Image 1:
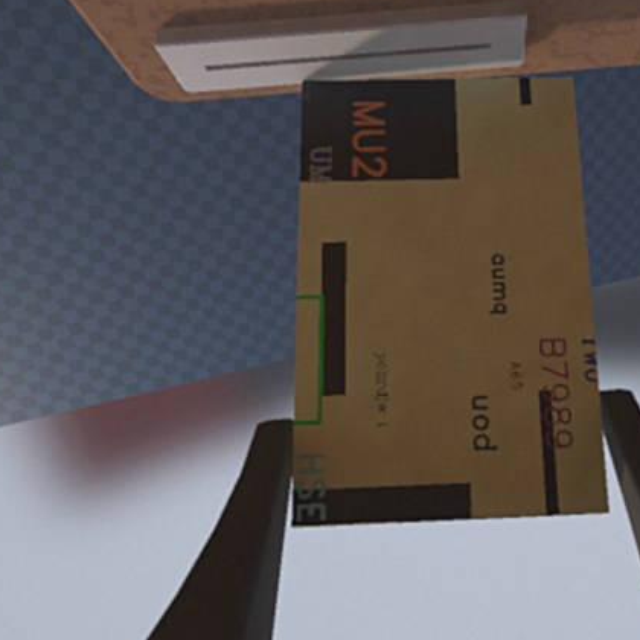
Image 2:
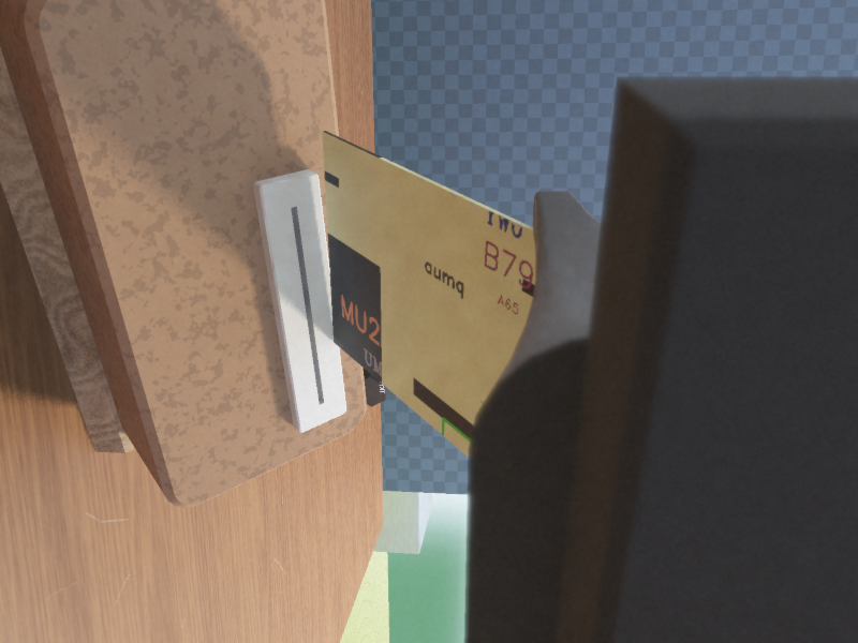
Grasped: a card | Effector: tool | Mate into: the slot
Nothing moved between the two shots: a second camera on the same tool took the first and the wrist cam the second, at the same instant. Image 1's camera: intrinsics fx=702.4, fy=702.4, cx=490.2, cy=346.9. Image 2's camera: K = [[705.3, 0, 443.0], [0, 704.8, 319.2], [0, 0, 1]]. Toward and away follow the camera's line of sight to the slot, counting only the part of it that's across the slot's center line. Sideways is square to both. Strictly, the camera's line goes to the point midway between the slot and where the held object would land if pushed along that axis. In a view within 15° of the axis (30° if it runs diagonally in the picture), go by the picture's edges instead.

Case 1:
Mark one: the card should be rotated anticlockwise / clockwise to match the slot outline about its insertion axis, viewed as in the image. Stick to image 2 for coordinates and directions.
anticlockwise
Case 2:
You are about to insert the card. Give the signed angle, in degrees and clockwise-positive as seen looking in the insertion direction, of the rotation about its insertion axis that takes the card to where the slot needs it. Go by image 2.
-2°
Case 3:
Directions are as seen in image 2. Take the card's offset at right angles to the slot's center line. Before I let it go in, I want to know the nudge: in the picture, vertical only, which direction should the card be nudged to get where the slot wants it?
Down
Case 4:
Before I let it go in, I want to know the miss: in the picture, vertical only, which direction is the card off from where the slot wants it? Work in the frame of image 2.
Up
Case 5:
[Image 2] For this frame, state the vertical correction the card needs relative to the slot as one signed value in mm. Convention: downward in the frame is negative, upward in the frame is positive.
-16.4 mm
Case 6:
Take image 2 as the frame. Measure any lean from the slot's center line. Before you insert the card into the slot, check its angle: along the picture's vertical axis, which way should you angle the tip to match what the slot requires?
Down
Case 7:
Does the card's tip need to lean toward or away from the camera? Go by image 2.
It needs to lean away from the camera.
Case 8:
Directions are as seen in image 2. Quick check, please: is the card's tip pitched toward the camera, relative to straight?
Yes
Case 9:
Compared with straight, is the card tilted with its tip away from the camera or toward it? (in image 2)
It's tilted with its tip toward the camera.
